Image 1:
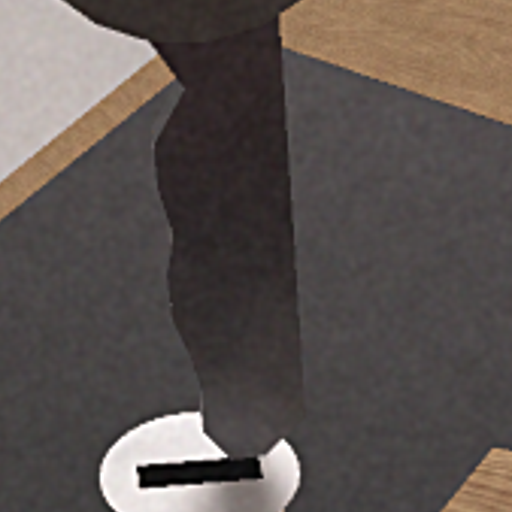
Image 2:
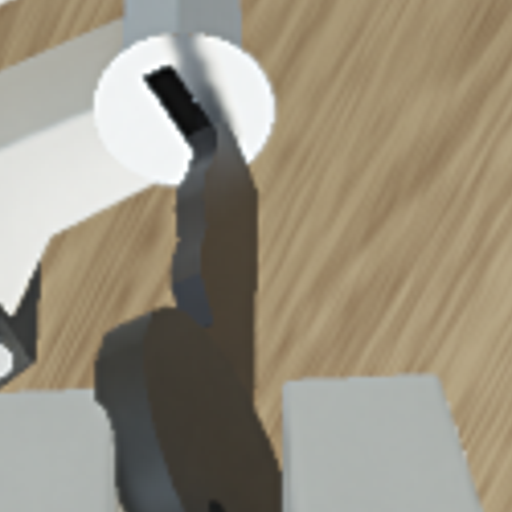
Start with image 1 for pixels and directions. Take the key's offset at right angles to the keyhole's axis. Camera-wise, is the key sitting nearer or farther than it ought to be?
farther

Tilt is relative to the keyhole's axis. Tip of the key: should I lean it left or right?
Left.

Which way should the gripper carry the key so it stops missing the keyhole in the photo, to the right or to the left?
It should carry it to the left.

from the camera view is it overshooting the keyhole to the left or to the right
to the right
